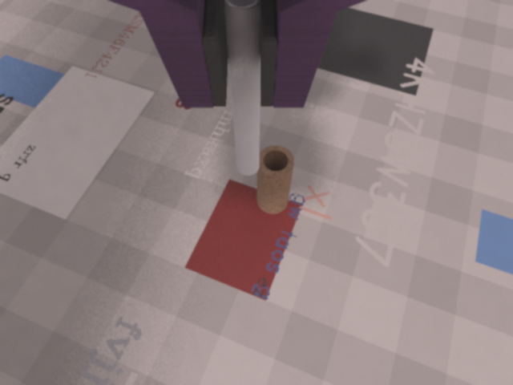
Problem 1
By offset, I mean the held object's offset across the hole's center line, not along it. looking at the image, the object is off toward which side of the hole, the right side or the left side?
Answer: the left side

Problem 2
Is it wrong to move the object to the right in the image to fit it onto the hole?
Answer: No

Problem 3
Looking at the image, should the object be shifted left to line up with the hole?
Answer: No

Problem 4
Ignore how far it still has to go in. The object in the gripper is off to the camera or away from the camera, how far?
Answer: To the camera, 9.3 mm.

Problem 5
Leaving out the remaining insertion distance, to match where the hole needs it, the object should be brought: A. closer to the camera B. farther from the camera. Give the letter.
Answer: B

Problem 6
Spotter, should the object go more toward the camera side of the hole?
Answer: No
